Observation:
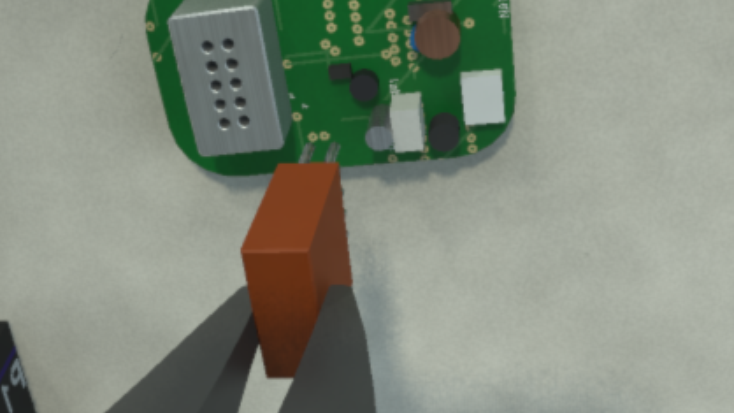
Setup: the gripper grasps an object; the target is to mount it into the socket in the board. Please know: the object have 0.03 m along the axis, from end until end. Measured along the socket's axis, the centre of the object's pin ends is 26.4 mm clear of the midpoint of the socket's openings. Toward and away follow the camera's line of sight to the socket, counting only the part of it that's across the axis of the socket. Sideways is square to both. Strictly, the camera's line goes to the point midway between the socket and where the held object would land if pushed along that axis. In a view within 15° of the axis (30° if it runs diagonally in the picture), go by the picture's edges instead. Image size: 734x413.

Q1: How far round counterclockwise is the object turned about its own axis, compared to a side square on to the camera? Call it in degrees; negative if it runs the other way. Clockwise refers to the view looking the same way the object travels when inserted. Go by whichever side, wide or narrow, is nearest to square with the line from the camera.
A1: 23

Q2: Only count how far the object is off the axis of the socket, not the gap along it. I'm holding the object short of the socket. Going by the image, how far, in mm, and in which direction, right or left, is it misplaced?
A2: 21 mm, right

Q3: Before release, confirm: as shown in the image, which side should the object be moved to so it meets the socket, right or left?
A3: Left

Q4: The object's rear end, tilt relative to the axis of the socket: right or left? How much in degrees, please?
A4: left, 2°

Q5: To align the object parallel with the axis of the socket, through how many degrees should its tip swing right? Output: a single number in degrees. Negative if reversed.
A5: -2

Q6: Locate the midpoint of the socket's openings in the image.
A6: (225, 85)

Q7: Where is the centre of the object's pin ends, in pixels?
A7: (327, 191)

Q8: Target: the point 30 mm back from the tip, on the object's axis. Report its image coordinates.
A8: (286, 317)

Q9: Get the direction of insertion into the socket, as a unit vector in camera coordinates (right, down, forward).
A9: [-0.06, -0.59, 0.80]

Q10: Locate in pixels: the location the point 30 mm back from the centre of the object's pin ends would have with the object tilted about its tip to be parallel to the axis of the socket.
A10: (295, 324)

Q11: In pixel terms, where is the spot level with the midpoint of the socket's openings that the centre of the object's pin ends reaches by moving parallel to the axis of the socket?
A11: (349, 109)

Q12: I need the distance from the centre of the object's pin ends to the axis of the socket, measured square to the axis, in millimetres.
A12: 21 mm
